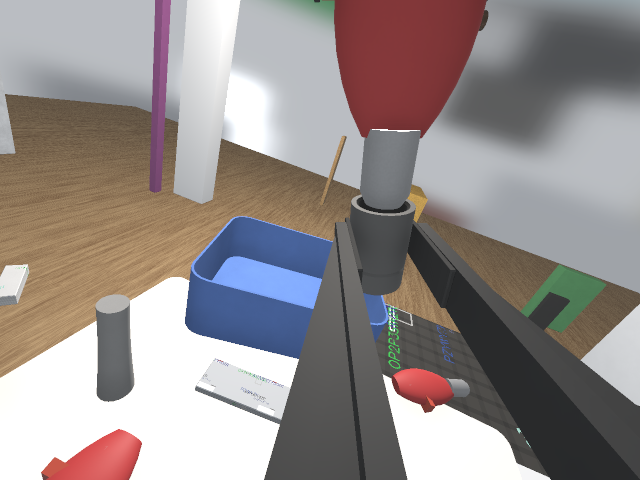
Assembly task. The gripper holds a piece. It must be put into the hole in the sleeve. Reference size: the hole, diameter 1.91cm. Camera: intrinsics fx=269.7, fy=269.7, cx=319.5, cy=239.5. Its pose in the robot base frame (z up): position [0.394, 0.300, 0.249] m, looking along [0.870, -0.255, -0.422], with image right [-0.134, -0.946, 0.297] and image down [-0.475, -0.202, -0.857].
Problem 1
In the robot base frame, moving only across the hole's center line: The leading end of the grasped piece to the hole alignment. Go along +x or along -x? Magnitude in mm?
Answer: 0.0 mm
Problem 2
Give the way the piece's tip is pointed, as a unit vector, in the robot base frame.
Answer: [0.00, -0.28, -0.96]
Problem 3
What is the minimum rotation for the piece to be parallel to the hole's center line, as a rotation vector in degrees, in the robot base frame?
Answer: [0, 0, 0]
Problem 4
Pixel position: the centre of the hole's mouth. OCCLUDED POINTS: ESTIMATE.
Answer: (382, 203)
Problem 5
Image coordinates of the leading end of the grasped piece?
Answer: (382, 202)
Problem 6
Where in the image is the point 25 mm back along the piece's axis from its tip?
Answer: (391, 135)
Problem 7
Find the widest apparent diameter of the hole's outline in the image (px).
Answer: 50
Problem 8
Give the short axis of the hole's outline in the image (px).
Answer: 17
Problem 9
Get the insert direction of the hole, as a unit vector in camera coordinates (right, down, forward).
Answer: [-0.01, 0.88, 0.48]
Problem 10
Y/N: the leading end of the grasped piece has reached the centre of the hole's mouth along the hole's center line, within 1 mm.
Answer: Yes
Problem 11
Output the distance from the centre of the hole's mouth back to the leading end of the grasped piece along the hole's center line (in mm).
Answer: 0.2
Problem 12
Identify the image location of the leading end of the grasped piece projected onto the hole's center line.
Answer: (382, 202)
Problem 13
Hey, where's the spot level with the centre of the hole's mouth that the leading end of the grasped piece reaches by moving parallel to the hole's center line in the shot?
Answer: (382, 203)
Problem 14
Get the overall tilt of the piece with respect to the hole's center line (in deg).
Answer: 0
